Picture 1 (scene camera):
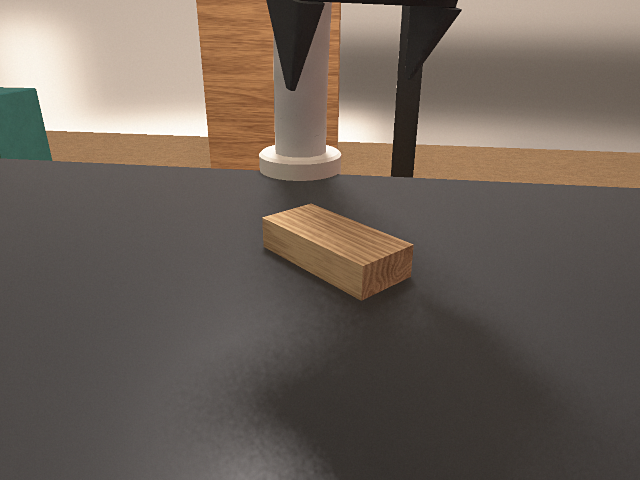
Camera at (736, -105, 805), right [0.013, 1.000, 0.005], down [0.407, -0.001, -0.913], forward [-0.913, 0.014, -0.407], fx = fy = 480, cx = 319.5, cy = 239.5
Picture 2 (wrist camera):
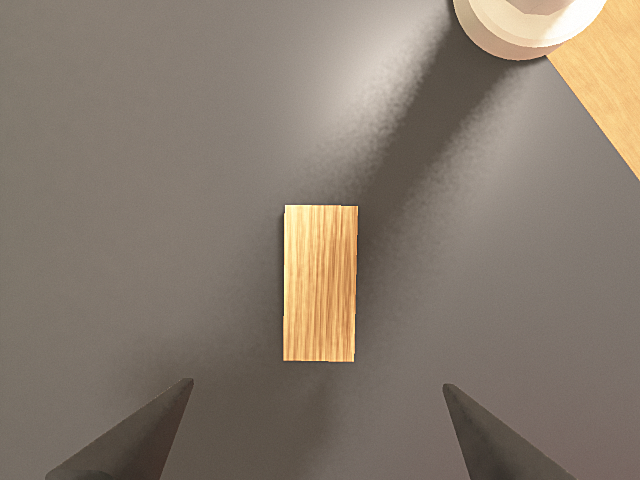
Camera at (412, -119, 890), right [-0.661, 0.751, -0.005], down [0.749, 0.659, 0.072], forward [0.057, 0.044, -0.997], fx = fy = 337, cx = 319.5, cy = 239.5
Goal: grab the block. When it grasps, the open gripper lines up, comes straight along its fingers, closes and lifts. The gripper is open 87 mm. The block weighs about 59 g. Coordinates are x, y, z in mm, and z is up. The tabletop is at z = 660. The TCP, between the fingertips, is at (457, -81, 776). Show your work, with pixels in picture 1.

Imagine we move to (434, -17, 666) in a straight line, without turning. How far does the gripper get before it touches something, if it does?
Path of the gripper's tip: (355, 83) to (439, 246)
Height above the table: 116 mm to 6 mm
After 110 mm, a finger hits the block at (386, 244).
Answer: About 110 mm
